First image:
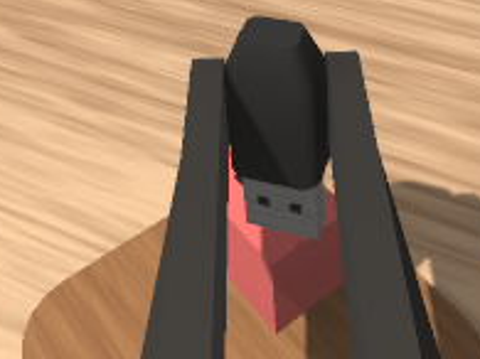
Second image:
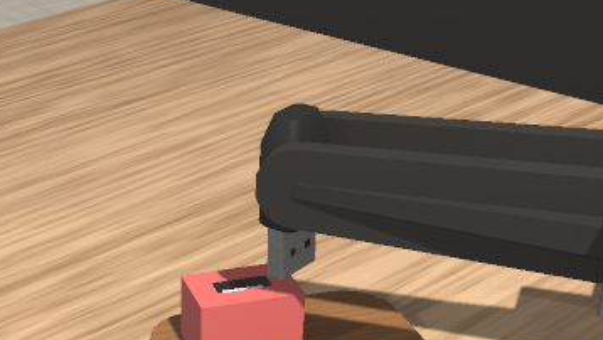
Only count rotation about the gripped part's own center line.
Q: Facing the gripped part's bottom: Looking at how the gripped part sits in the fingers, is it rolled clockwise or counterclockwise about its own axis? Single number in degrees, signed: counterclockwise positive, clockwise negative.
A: 20

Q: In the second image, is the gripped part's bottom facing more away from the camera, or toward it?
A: away

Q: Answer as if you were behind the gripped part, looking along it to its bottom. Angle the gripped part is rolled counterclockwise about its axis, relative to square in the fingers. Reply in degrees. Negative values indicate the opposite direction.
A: -20

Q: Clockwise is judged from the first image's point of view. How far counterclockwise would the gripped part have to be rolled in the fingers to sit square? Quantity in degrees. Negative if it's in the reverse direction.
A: 20

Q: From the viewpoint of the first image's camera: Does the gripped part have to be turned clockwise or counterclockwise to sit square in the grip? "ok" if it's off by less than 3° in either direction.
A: counterclockwise
